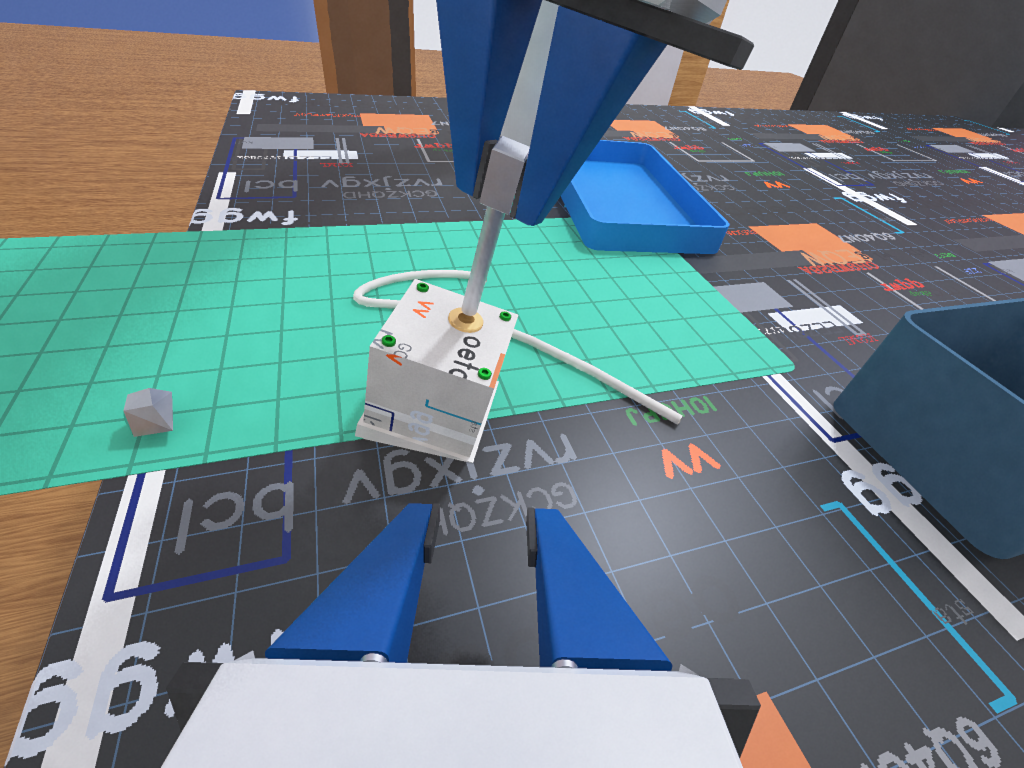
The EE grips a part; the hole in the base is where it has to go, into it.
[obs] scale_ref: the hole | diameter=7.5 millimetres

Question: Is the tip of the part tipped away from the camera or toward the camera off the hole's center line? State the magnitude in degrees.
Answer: 6 deg away
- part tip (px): (469, 310)
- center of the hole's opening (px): (466, 318)
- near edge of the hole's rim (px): (465, 323)
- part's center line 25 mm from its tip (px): (481, 264)
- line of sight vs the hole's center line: 52 deg
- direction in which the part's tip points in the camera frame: [-0.26, 0.60, 0.76]
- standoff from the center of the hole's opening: 4.2 mm
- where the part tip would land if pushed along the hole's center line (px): (467, 317)
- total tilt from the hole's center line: 6 deg
